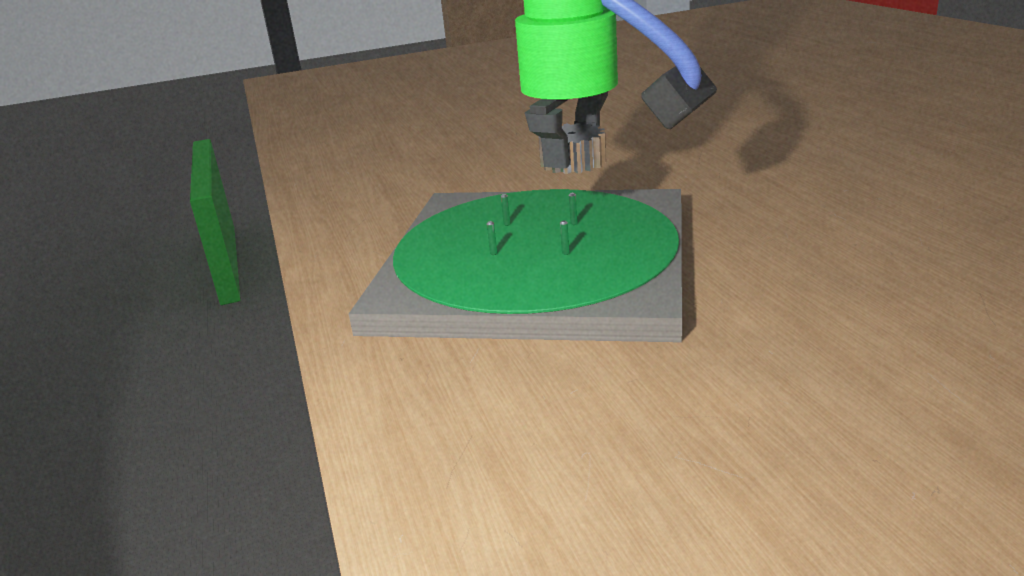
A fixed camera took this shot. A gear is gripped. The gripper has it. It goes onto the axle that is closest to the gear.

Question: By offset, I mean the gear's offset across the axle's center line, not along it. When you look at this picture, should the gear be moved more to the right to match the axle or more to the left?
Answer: left
